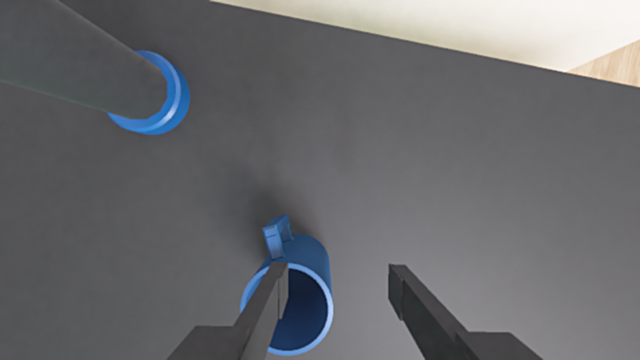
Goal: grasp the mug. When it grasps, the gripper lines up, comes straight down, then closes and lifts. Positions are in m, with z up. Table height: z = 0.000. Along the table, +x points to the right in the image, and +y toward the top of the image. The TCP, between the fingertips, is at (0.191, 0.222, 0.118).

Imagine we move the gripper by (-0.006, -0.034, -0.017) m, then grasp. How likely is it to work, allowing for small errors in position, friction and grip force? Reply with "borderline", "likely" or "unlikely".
unlikely

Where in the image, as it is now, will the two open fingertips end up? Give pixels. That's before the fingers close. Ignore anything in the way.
(284, 314) and (372, 316)

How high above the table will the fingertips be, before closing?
0.100 m

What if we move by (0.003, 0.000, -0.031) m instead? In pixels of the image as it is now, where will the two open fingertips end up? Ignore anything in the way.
(298, 260) and (380, 262)

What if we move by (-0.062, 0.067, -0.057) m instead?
(230, 176) and (300, 176)

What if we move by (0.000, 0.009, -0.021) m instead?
(292, 253) and (379, 254)
